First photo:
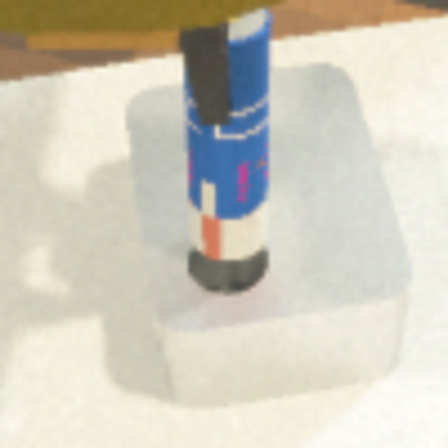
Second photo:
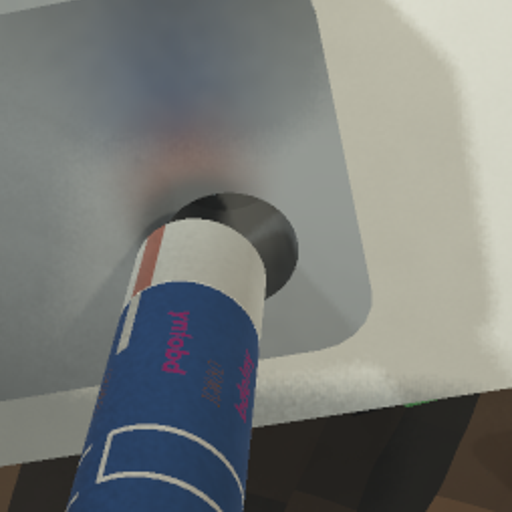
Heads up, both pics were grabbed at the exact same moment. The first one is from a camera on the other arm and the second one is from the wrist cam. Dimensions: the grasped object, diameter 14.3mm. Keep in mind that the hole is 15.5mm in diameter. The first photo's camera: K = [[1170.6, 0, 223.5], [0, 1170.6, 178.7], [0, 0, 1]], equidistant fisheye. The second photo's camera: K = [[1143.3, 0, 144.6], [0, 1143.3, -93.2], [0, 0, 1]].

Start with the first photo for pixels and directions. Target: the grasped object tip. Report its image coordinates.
(228, 234)

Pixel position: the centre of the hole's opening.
(228, 260)

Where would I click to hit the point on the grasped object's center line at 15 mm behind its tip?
(227, 176)

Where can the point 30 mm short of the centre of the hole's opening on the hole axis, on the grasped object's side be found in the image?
(219, 157)

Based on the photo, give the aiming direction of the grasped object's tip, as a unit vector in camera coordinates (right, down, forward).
[0.01, 0.73, 0.69]

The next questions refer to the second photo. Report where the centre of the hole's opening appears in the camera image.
(229, 251)

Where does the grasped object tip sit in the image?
(200, 273)

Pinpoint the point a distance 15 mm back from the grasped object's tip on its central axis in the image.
(182, 368)

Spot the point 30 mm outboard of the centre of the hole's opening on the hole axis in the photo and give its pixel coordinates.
(241, 468)

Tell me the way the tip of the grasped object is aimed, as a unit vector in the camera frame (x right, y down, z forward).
[0.16, -0.31, 0.94]

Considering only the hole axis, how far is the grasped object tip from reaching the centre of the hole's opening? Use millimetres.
3.9 mm

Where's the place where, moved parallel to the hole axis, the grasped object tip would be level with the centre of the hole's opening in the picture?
(200, 250)

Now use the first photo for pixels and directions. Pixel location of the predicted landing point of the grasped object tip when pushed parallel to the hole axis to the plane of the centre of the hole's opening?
(229, 246)

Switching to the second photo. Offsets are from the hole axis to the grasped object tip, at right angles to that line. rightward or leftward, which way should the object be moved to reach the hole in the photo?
rightward

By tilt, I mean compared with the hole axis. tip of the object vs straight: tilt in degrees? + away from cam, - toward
+2°

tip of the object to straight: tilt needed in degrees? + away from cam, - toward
-2°

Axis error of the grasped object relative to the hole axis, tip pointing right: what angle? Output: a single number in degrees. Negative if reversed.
7

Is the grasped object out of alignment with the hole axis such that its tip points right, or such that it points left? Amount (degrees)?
7° right
